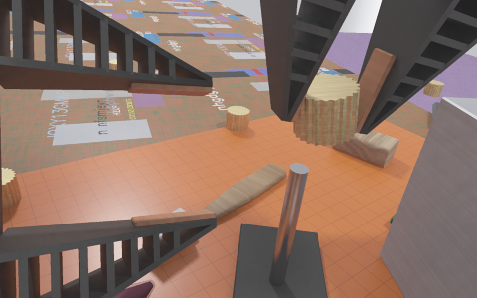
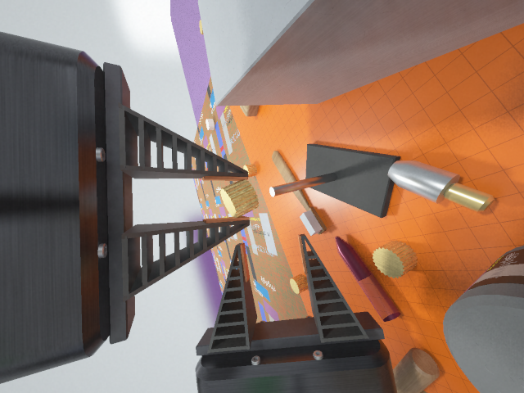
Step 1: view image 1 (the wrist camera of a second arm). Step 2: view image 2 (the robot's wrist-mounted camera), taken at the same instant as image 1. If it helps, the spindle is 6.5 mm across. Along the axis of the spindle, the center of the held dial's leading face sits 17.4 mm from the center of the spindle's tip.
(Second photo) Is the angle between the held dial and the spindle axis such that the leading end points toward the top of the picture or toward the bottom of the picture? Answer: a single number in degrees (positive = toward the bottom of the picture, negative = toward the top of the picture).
-11.8
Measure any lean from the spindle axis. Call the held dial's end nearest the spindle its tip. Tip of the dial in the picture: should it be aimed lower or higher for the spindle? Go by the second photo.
lower
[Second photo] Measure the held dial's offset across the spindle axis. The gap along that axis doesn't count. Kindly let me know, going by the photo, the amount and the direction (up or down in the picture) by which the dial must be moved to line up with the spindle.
Down, 2.3 mm
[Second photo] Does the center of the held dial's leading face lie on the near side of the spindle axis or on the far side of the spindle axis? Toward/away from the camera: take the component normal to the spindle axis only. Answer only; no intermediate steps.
Near side
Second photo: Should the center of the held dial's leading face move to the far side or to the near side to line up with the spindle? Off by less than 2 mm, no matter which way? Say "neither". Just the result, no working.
Far side
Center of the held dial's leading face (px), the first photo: [324, 129]
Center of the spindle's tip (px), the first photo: [299, 168]
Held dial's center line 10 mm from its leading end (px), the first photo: [325, 99]
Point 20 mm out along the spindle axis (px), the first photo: [310, 114]
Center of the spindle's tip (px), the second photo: [272, 191]
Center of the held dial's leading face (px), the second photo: [249, 193]
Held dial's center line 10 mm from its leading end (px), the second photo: [234, 200]
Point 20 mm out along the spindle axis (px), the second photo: [243, 198]
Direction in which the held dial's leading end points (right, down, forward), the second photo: [0.82, -0.42, 0.40]
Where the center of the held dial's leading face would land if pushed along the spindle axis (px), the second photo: [275, 187]
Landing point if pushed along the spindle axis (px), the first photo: [313, 176]
